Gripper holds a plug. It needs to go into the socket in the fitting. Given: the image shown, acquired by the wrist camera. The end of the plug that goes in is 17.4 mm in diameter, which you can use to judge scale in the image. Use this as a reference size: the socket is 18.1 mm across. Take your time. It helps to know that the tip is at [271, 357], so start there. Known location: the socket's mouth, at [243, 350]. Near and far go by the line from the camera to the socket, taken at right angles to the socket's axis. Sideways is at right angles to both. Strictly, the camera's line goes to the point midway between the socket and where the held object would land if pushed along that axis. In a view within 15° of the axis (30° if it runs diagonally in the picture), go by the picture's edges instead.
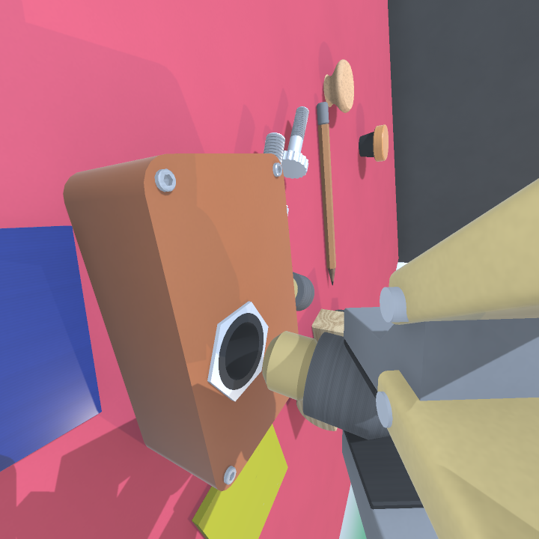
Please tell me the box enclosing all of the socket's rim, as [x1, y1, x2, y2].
[225, 322, 259, 380]
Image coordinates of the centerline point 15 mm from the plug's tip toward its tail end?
[320, 373]
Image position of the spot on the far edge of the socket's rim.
[257, 354]
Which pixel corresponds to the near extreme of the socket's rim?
[227, 346]
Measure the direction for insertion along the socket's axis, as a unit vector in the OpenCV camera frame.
[-0.86, -0.07, 0.51]
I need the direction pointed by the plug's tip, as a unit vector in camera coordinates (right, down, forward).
[-0.90, -0.17, 0.40]
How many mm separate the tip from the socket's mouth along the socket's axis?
10.2 mm
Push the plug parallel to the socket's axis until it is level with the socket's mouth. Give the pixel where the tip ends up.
[243, 350]
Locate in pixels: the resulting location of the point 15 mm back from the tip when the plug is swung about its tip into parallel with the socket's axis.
[318, 369]
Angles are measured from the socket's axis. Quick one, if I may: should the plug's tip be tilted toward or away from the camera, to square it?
Away
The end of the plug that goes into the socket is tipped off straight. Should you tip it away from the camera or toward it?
away
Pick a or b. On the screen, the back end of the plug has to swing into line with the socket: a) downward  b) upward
b
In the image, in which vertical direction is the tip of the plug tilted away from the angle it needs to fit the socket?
Up
